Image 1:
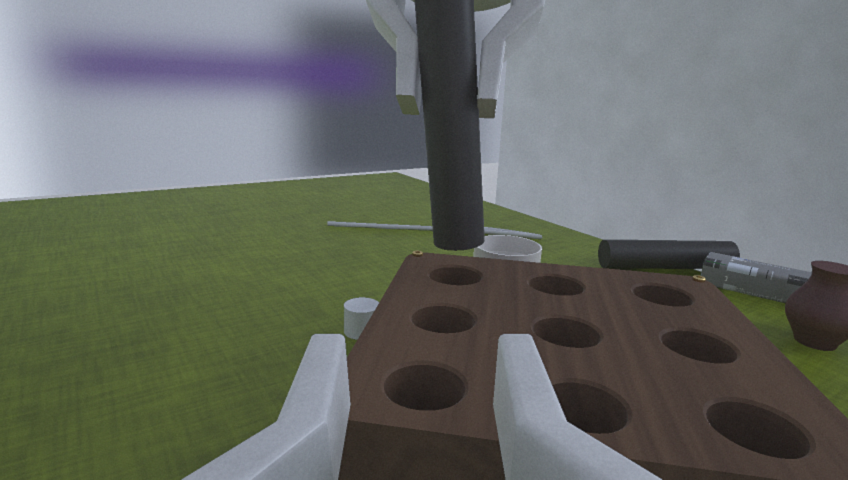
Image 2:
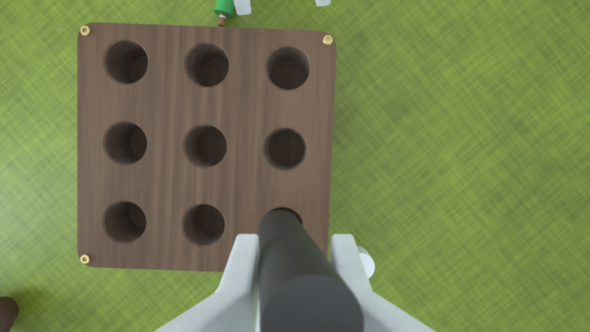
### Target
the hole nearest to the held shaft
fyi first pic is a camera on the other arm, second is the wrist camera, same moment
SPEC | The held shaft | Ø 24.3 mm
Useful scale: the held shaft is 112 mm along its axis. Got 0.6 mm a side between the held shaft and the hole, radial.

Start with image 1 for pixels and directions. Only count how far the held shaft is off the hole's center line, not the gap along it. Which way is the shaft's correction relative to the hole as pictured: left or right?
Left
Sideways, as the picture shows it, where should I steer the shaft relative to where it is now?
Further left
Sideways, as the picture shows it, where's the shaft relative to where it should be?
Too far right
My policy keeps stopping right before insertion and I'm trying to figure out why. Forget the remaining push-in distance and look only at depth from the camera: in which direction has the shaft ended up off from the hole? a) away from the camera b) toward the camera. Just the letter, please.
b
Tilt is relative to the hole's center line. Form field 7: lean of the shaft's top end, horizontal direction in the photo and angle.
Left, 7°
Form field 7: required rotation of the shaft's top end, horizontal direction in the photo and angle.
Right, 7°
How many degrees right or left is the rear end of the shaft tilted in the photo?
7° left.
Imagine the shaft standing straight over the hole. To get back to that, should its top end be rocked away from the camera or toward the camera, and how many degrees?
Away from the camera, 3 degrees.
